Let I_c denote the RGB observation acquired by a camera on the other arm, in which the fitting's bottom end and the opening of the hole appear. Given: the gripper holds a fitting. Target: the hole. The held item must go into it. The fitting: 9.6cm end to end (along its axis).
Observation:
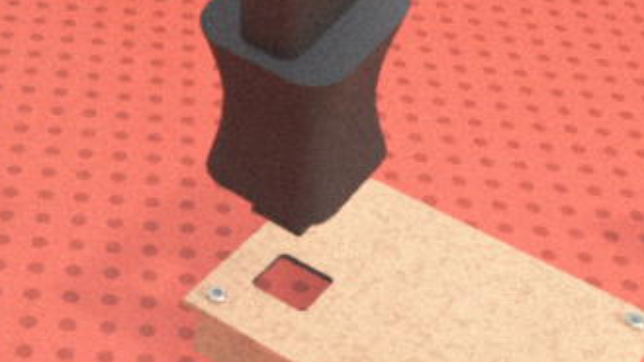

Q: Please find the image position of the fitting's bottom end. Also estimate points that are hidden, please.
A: x=292, y=205
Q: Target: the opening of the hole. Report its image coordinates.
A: x=292, y=281
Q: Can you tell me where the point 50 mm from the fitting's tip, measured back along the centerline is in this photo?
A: x=303, y=30
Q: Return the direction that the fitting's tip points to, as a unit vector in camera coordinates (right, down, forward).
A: [0.11, 0.51, 0.85]
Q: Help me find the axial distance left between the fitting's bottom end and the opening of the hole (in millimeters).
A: 20.8 mm
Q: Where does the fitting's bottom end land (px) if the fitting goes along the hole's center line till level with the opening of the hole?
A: x=277, y=274
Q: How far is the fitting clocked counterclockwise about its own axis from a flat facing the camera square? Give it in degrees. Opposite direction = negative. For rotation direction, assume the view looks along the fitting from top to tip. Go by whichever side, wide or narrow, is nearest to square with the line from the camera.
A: -33.5
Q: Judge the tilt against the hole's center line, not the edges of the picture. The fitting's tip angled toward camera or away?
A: away
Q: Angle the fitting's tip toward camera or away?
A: toward
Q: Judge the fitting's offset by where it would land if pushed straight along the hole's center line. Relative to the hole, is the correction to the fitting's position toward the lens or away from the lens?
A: Toward the lens
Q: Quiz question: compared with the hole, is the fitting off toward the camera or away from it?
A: Away from it
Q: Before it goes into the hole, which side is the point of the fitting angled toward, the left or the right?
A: It's angled toward the right.
